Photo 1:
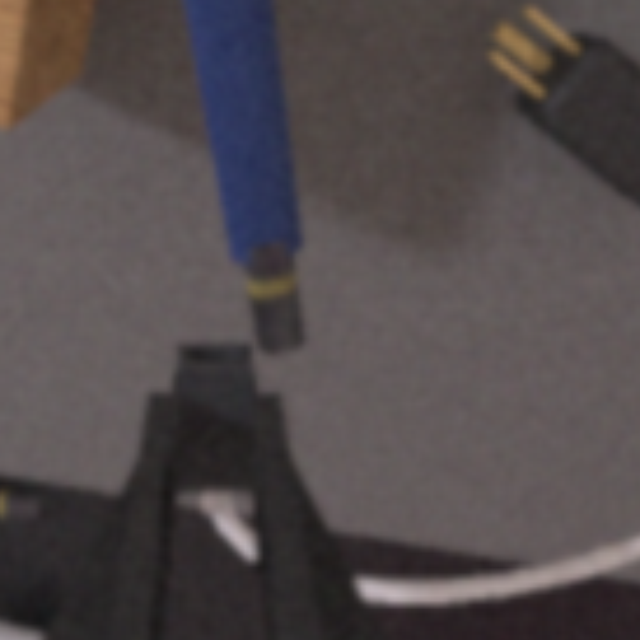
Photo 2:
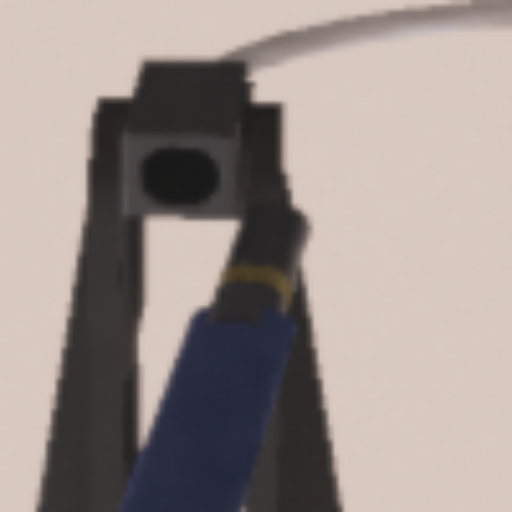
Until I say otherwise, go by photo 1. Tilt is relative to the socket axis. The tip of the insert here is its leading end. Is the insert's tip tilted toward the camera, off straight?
No.
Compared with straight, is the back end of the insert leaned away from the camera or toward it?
Toward the camera
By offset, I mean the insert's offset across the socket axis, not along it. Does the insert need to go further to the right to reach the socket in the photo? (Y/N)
N
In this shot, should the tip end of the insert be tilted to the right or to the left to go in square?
It should be tilted to the left.
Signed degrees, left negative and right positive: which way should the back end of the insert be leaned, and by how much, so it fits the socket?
+9°
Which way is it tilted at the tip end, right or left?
right
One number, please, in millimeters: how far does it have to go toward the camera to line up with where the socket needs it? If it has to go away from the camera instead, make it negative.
-3 mm
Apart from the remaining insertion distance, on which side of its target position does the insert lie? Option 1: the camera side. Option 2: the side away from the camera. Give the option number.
1
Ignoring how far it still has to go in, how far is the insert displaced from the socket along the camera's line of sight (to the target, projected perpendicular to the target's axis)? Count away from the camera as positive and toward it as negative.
-3 mm
